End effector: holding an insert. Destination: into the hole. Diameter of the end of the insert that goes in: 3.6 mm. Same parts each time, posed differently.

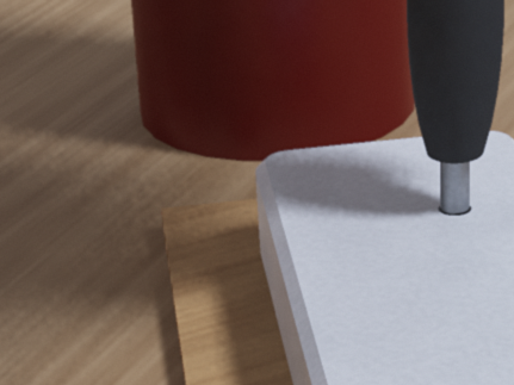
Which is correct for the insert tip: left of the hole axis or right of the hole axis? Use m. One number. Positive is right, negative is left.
0.0000
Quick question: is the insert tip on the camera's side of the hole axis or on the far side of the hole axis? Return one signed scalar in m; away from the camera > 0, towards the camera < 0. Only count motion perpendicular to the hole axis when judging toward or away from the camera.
0.0000
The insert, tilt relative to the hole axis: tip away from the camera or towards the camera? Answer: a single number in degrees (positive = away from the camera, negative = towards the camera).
0
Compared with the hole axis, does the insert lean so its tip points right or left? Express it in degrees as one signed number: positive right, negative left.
0
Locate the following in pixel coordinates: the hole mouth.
(454, 208)
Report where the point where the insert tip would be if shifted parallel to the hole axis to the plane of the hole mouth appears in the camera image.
(454, 208)
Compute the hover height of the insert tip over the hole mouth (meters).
0.0002 m

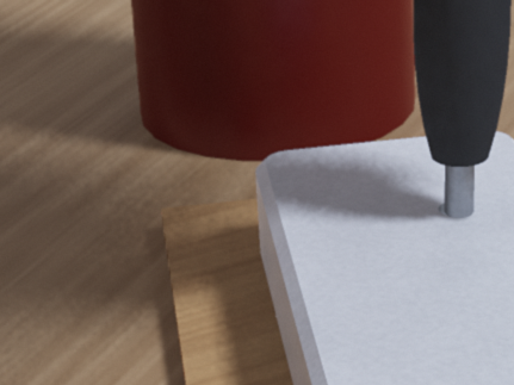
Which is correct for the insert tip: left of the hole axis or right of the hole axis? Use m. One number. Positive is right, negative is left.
0.0005
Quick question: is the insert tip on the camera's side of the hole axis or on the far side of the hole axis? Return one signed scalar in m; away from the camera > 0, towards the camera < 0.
-0.0014
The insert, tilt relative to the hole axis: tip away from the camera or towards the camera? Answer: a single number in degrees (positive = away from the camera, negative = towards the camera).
-1
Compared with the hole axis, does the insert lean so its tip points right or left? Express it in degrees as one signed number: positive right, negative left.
-1
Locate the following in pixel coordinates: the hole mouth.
(454, 208)
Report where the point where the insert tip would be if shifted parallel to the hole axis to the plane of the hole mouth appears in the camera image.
(459, 213)
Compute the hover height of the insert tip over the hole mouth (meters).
0.0002 m

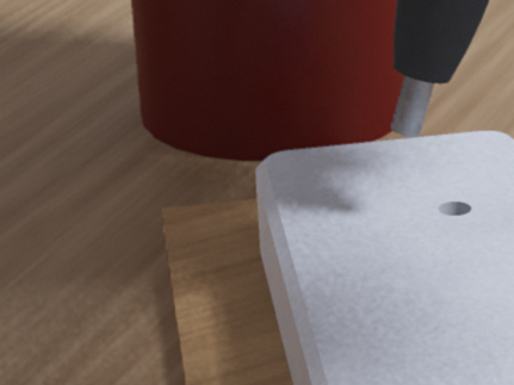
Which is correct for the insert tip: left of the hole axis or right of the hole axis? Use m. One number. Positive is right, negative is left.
-0.0059
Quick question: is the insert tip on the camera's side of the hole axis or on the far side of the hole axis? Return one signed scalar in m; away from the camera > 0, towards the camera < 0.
-0.0017
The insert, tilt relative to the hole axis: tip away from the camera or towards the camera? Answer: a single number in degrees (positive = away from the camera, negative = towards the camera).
-5
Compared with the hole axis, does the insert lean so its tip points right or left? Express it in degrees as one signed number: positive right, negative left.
-16
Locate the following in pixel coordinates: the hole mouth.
(454, 208)
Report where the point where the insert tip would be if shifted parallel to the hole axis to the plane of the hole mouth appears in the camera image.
(406, 215)
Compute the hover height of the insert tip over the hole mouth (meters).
0.0110 m

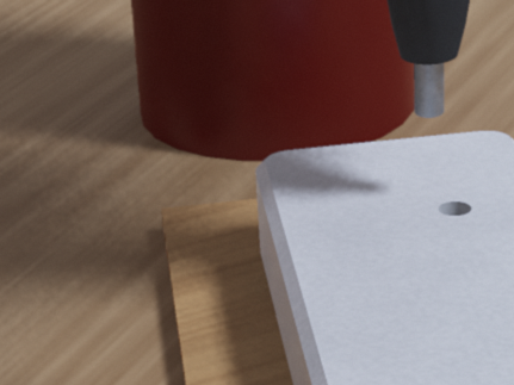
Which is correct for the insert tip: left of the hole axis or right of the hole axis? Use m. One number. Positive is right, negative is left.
-0.0031
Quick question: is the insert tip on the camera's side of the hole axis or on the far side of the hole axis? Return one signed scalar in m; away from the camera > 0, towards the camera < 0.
0.0039
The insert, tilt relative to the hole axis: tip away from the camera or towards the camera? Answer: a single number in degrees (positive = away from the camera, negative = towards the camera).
0
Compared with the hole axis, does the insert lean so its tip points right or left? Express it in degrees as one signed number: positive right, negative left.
0
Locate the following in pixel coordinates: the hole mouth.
(454, 208)
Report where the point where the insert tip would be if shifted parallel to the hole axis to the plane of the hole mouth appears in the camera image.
(429, 195)
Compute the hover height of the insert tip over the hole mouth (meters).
0.0110 m

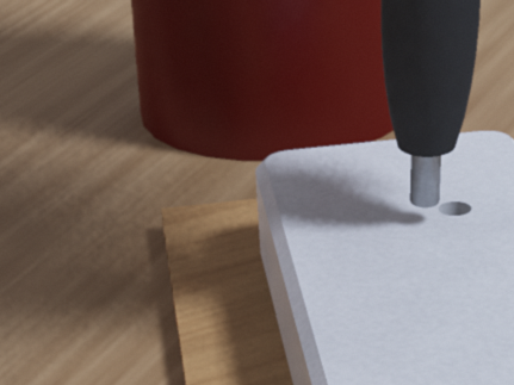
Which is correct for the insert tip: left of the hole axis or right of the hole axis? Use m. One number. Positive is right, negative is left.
-0.0036
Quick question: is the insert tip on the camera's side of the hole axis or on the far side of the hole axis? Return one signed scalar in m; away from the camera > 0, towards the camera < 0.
-0.0032
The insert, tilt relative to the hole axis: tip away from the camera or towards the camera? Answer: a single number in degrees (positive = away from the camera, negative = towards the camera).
1
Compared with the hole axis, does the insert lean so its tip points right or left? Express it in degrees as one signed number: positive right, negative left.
-2
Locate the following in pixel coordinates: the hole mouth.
(454, 208)
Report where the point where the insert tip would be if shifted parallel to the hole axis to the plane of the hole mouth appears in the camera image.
(424, 220)
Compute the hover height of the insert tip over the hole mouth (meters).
0.0025 m

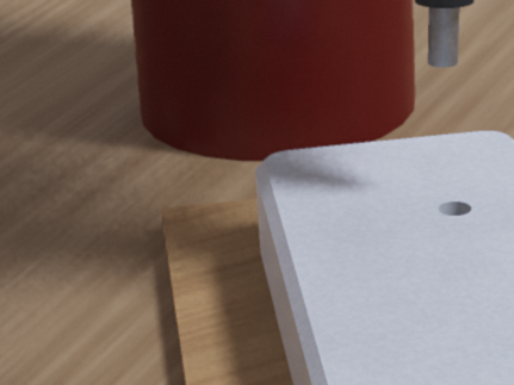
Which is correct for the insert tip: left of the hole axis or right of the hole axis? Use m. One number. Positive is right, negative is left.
-0.0015
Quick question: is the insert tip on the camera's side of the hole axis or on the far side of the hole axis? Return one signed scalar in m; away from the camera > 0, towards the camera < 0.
0.0036
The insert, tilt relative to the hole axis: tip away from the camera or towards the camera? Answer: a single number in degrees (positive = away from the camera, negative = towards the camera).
-6
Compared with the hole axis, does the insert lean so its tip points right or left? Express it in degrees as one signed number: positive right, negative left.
-1
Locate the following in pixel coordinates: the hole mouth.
(454, 208)
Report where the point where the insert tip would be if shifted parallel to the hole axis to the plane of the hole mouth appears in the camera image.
(442, 195)
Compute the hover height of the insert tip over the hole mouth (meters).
0.0173 m

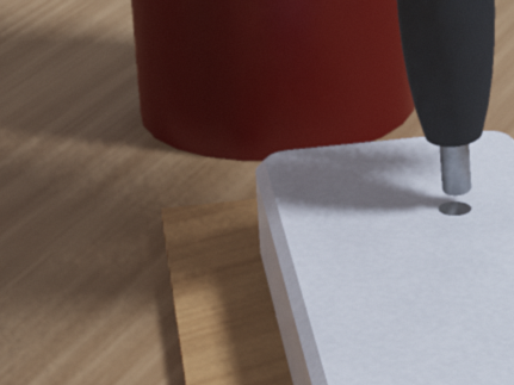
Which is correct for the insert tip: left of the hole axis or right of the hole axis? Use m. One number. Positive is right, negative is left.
0.0002
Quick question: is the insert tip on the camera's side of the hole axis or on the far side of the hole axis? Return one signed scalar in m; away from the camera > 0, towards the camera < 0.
0.0011
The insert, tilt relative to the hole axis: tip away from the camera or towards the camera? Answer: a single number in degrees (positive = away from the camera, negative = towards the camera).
2
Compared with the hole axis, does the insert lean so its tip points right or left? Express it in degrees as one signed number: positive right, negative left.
3
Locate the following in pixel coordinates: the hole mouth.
(454, 208)
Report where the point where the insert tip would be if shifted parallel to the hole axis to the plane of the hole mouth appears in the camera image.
(456, 204)
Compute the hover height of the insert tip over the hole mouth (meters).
0.0021 m
